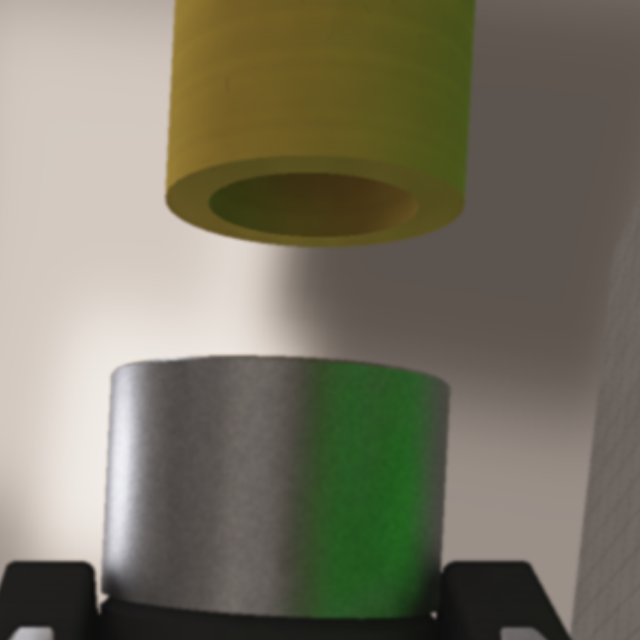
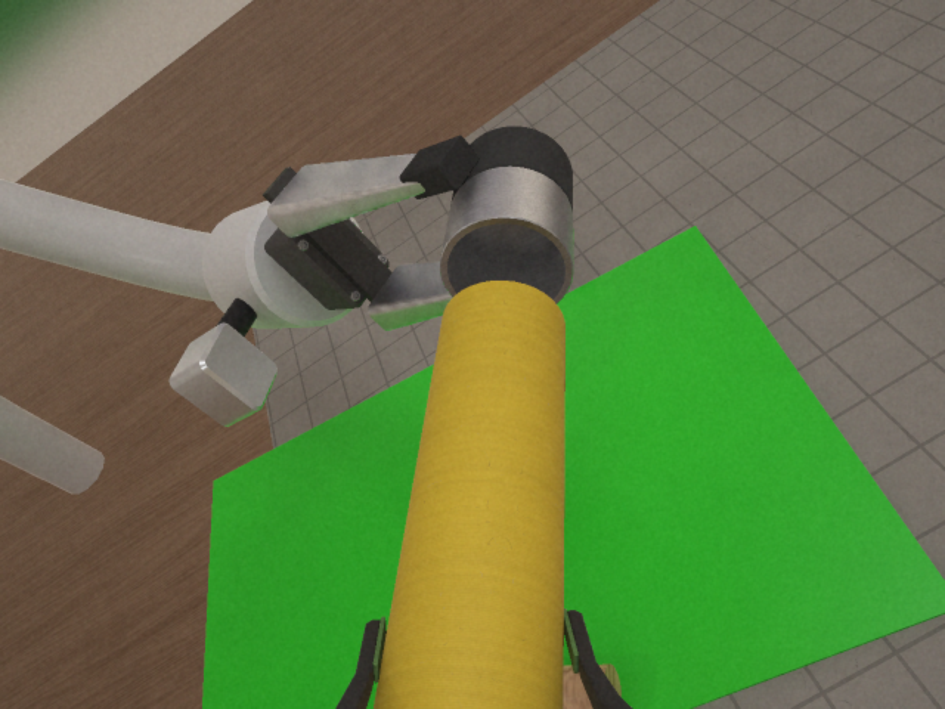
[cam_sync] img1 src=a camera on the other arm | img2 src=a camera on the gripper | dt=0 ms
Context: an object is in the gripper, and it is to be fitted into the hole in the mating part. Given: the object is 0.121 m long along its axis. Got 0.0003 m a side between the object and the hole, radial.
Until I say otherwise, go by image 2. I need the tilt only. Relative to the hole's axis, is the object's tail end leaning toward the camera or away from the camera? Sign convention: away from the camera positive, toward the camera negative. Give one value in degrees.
0
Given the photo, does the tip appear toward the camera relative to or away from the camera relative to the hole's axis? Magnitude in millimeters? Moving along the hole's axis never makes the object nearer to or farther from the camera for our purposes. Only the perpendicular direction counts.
Away, 3.3 mm
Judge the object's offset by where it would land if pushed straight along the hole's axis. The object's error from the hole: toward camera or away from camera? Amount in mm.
Away from camera, 3.3 mm.
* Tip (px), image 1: (312, 208)
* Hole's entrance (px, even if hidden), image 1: (278, 381)
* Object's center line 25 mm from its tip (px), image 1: (322, 6)
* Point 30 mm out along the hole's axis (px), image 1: (290, 143)
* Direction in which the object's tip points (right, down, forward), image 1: [-0.05, 1.00, 0.01]
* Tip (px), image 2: (503, 327)
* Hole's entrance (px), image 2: (505, 272)
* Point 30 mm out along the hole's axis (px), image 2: (499, 339)
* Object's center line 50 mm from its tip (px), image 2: (490, 466)
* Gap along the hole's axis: 21.5 mm
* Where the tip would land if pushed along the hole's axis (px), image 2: (507, 280)
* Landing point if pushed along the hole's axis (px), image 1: (303, 381)
